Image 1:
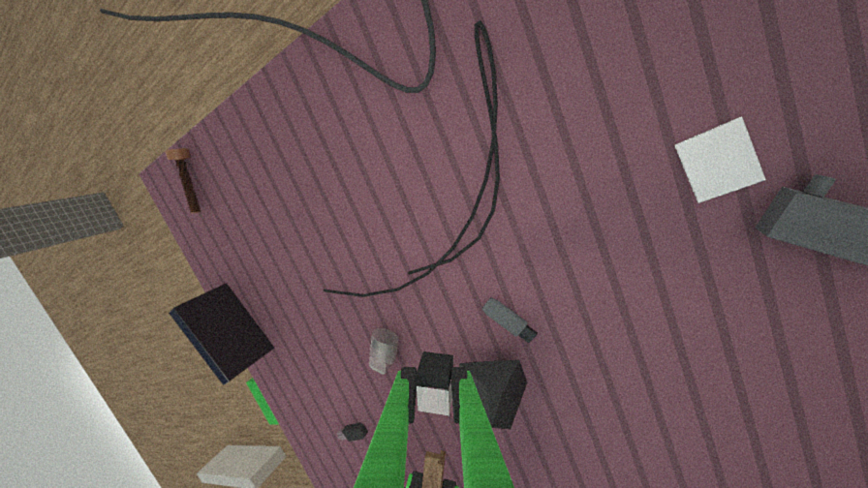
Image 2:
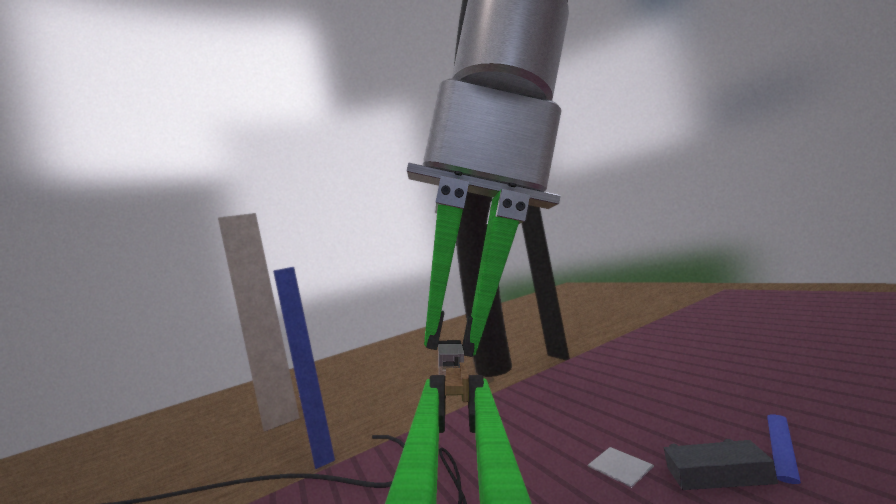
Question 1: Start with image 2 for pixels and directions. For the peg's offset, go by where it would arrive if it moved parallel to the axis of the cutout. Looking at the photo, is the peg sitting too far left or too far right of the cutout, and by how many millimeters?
Too far right, 1.7 mm

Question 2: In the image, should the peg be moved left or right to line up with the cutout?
Left

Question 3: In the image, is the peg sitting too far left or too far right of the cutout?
Right

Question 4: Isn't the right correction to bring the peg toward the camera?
No

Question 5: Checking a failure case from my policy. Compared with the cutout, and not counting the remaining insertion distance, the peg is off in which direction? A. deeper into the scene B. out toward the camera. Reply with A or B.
B

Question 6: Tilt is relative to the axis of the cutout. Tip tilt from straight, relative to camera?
14° away from the camera.
